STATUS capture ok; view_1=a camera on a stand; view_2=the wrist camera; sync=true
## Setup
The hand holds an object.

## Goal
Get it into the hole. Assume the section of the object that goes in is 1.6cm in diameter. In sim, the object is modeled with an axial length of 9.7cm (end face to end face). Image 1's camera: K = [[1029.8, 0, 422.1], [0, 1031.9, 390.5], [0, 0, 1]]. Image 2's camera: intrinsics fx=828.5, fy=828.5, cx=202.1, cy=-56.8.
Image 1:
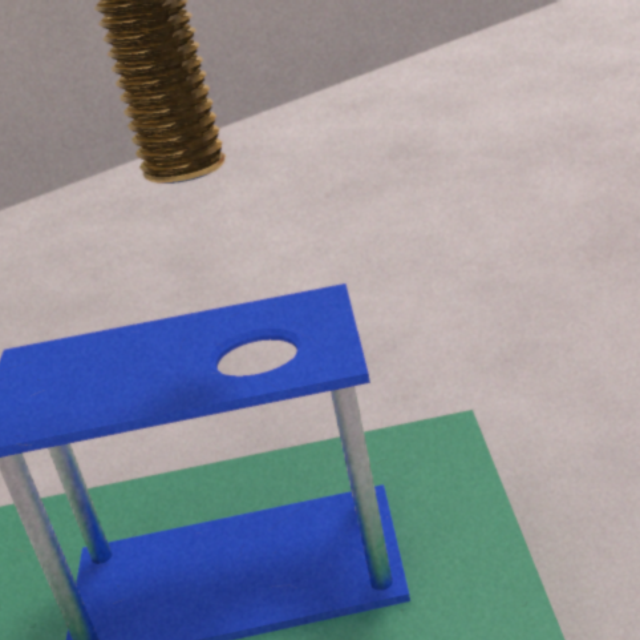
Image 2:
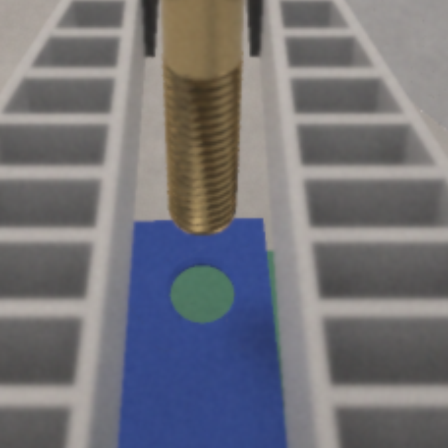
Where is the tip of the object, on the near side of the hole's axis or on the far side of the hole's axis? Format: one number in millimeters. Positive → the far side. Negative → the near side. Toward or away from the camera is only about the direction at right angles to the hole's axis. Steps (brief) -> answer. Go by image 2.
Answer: Image 2: tip at (202, 208), hole at (202, 289)
Image 1: tip at (184, 169), hole at (255, 351)
Let g be the gap along the axis, d the offset away from image 2's camera, and s the offset to the right in image 2
s ≈ 0.1 mm
In image 2 it looks 17.2 mm out along the axis: 0.52 g + 0.85 d = 17.2
In image 1 it looks 35.8 mm out along the axis: 0.89 g - 0.05 d - 0.46 s = 35.8
Solving: g = 40.0 mm, d = -4.3 mm
So: -4.3

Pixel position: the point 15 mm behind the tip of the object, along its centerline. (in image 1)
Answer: (163, 88)

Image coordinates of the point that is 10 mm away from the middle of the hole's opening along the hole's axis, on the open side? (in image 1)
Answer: (244, 308)

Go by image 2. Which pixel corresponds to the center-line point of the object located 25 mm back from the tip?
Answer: (202, 133)

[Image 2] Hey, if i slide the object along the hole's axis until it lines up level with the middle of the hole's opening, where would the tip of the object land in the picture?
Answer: (202, 305)

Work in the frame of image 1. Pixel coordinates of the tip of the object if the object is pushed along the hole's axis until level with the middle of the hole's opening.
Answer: (233, 355)
